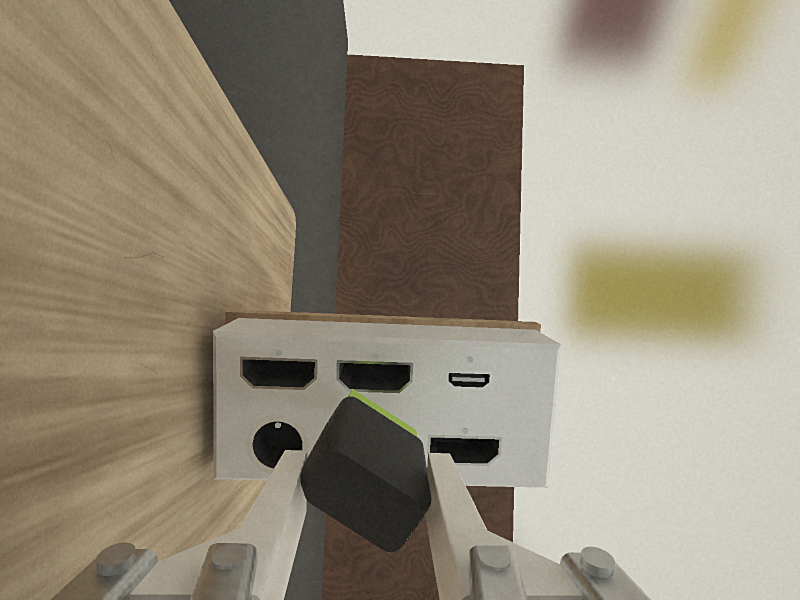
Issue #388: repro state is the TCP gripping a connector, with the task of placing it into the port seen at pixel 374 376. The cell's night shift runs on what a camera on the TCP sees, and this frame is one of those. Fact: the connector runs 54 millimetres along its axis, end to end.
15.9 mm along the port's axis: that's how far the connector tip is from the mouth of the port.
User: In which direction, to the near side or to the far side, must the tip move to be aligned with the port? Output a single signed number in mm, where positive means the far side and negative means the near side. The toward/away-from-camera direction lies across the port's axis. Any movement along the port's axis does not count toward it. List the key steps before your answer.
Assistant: Tip at (377, 420), port at (374, 376)
Gap along the axis ≈ 15.9 mm
Pushed straight in, it lands at (377, 402)
Its miss has a component of 25.6 px to the far side
Scale that way ≈ 2.81 px/mm
Offset = 25.6 / 2.81 = 9.1 mm
Answer: -9.1
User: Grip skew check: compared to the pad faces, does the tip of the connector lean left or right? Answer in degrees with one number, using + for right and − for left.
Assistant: 3
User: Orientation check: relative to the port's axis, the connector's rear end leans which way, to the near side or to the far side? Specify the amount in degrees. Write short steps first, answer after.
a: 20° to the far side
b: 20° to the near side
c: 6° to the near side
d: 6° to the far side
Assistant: Tip at (377, 420)
50 mm back along its center line: (364, 492)
If it were straight, that would be at (373, 516)
The difference has a component of 22.9 px to the near side
At about 4.65 px/mm, that's 22.9 / 4.65 = 4.9 mm
Its rear end leans asin(4.9 / 50) = 6° that way, so its tip points to the far side
Answer: c
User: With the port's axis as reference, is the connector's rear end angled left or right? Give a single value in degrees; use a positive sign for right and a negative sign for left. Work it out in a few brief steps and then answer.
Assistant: Tip at (377, 420)
50 mm back along its center line: (364, 492)
If it were straight, that would be at (373, 516)
The difference has a component of 9.8 px left
At about 4.97 px/mm, that's 9.8 / 4.97 = 2.0 mm
Its rear end leans asin(2.0 / 50) = 2° that way, so its tip points right
Answer: -2
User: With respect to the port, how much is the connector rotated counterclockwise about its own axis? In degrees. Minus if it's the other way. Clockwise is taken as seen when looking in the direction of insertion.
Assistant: -30
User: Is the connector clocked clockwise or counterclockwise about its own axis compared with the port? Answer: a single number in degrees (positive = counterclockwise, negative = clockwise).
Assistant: -30
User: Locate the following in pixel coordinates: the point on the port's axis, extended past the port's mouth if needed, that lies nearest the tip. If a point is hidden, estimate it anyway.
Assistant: (373, 391)
